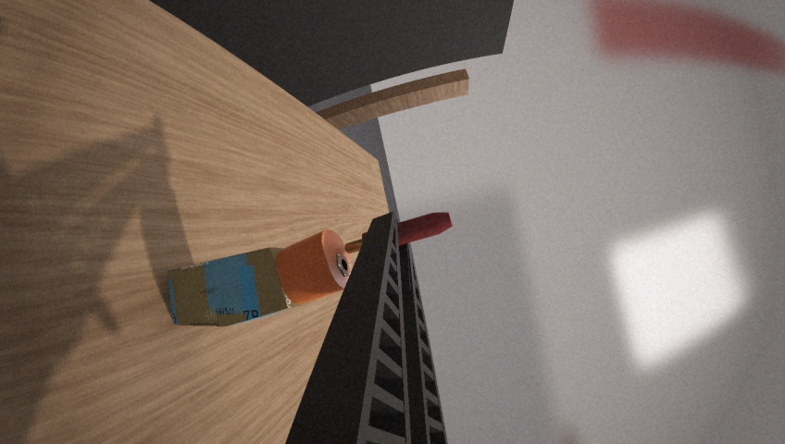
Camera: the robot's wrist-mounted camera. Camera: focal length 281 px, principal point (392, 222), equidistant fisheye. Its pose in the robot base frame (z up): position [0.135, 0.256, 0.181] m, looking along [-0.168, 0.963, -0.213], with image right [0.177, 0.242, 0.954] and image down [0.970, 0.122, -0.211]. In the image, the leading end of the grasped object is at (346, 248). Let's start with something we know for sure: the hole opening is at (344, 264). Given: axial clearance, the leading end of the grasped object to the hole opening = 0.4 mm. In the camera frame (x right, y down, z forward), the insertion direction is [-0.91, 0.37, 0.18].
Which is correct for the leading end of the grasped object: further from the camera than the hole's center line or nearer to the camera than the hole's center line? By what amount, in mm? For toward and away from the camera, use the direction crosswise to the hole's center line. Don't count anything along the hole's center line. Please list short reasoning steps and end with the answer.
Tip at (346, 248), hole at (344, 264)
Gap along the axis ≈ 0.4 mm
Pushed straight in, it lands at (345, 249)
Its miss has a component of 7.0 px further from the camera
Scale that way ≈ 0.77 px/mm
Offset = 7.0 / 0.77 = 9.1 mm
Answer: 9.1 mm further
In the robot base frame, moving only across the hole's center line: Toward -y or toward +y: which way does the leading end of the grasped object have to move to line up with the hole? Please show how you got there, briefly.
Move toward the bottom of the picture ≈ 6.7 mm, along [0.97, 0.15, 0.17]
Move further from the camera ≈ -9.1 mm, along [-0.15, 0.99, -0.03]
y: 6.7 × 0.15 + -9.1 × 0.99 = -8.0 mm
Answer: -y
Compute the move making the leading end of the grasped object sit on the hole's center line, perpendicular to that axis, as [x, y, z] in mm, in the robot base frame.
[7.9, -8.0, 1.4]
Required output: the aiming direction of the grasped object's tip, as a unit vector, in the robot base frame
[0.06, 0.04, -1.00]
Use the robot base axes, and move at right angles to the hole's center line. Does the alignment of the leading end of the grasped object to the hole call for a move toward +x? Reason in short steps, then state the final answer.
Move toward the bottom of the picture ≈ 6.7 mm, along [0.97, 0.15, 0.17]
Move further from the camera ≈ -9.1 mm, along [-0.15, 0.99, -0.03]
x: 6.7 × 0.97 + -9.1 × -0.15 = 7.9 mm
Answer: yes
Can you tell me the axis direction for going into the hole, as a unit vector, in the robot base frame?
[0.17, 0.00, -0.99]
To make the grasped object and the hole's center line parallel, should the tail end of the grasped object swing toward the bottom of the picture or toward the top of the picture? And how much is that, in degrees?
6° up
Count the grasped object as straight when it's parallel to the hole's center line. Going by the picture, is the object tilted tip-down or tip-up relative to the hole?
tip-up
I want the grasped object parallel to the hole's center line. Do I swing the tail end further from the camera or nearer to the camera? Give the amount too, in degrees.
3° further
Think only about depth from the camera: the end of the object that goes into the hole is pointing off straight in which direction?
Away from the camera
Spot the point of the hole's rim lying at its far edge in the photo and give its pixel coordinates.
(346, 263)
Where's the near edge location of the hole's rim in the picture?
(342, 265)
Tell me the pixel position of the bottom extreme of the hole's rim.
(346, 270)
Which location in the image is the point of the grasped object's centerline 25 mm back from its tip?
(393, 235)
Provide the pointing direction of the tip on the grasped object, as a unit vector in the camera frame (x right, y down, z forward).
[-0.93, 0.28, 0.24]
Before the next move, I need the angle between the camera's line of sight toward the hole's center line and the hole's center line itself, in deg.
67
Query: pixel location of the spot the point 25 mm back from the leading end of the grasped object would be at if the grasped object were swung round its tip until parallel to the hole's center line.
(392, 230)
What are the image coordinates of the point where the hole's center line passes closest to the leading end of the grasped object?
(345, 264)
